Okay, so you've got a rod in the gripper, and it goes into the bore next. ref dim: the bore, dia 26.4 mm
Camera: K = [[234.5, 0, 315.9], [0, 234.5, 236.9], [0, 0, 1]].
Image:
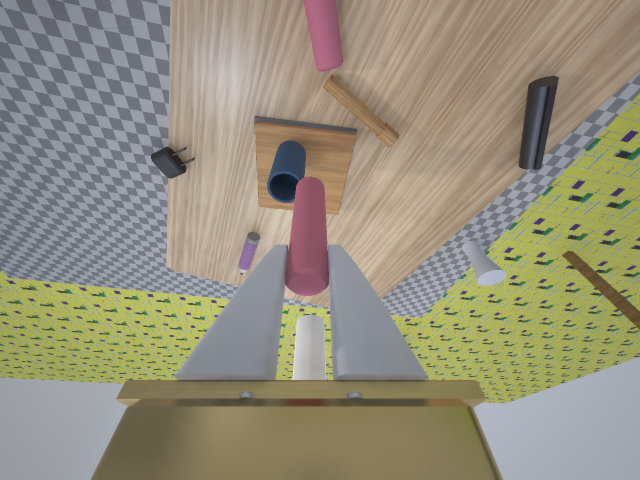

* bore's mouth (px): (285, 188)
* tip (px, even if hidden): (310, 188)
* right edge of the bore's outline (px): (300, 190)
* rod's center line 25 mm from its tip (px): (309, 205)
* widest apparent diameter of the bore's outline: 31 px
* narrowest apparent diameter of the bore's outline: 26 px
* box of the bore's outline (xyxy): [269, 174, 300, 201]
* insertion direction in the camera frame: [0.00, -0.68, 0.74]
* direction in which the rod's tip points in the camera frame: [0.00, -0.68, 0.74]
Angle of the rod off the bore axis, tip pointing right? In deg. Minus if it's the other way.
0
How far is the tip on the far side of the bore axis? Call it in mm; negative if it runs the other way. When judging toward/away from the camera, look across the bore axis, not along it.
-7.2
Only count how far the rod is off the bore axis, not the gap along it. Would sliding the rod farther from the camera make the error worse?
No
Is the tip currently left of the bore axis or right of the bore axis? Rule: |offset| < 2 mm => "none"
right
